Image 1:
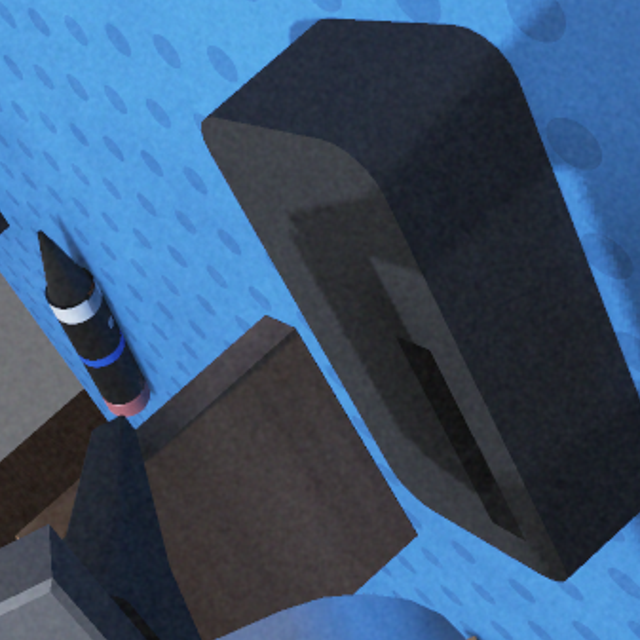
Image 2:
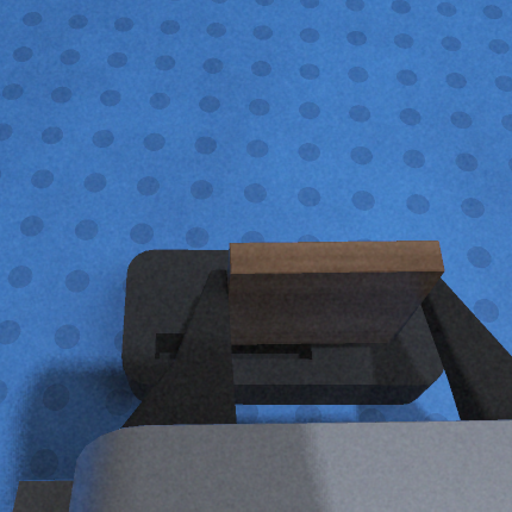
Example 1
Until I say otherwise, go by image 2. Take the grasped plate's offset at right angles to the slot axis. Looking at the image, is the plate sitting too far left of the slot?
No

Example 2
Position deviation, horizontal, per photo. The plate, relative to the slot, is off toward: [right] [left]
Right

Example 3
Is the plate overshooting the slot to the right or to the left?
right
